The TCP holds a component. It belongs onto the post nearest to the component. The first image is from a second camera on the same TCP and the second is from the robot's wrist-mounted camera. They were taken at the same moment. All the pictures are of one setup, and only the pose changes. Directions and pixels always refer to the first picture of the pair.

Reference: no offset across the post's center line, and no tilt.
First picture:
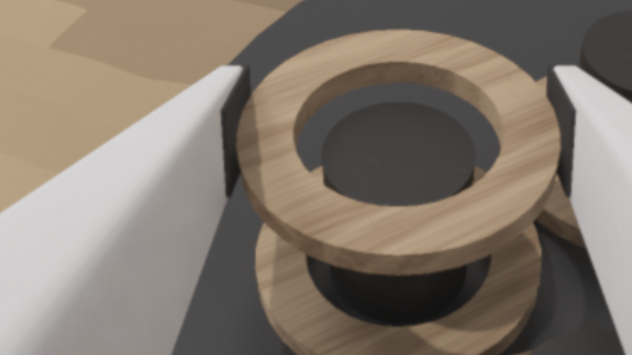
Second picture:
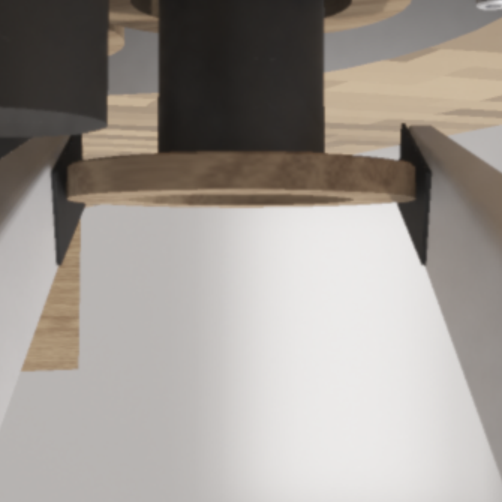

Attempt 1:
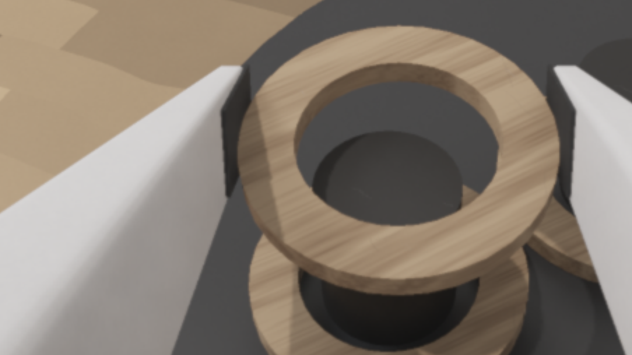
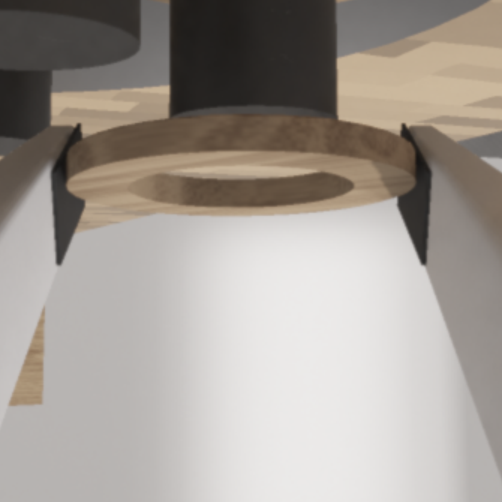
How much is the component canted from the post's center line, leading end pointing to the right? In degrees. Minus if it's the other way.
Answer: 0

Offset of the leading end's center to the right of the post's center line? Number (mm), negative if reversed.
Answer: 1.8
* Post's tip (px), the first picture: (387, 185)
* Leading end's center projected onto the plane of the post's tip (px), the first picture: (398, 177)

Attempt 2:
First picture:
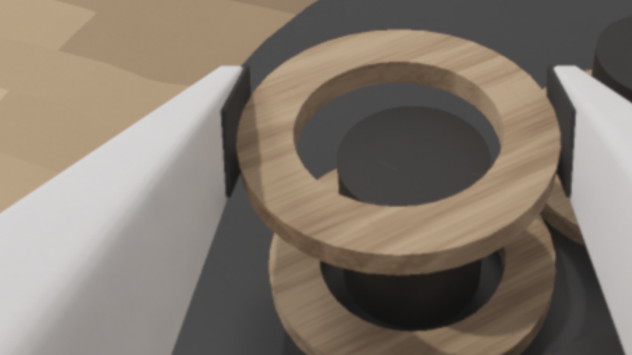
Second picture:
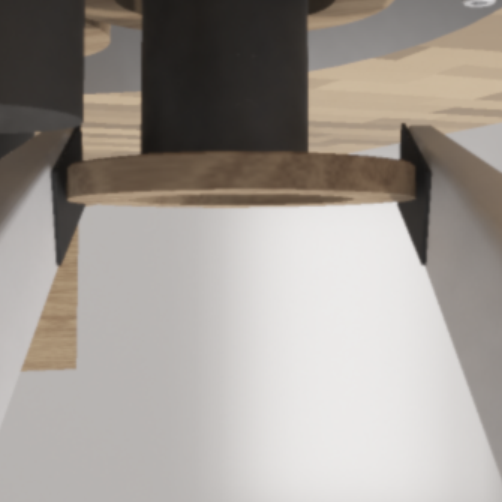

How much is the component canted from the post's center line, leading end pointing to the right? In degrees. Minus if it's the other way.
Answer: 0

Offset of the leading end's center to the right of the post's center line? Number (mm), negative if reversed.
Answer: -2.3
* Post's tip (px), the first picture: (413, 157)
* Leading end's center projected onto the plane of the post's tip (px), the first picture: (398, 154)

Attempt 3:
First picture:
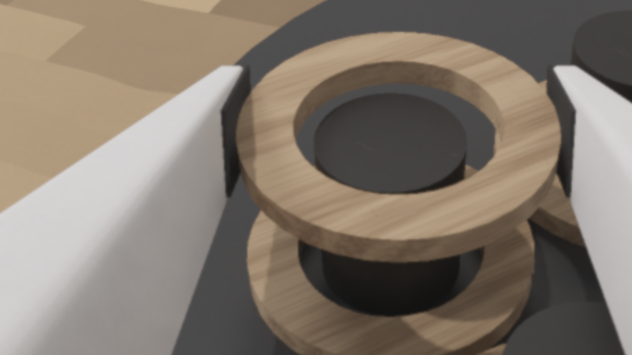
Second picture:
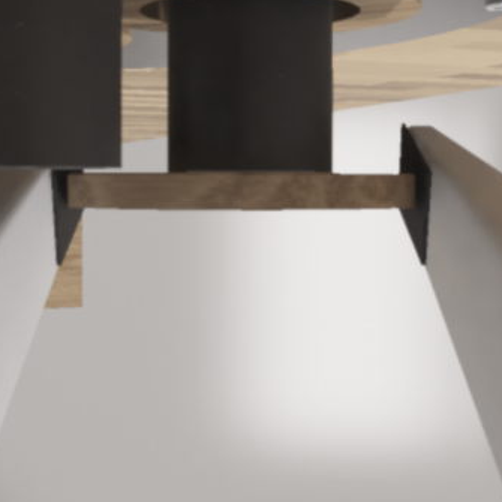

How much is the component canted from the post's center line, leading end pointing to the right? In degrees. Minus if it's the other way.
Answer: 0

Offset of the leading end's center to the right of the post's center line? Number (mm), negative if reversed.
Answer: 1.2
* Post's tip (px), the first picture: (390, 139)
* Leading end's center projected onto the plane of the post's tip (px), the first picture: (398, 146)
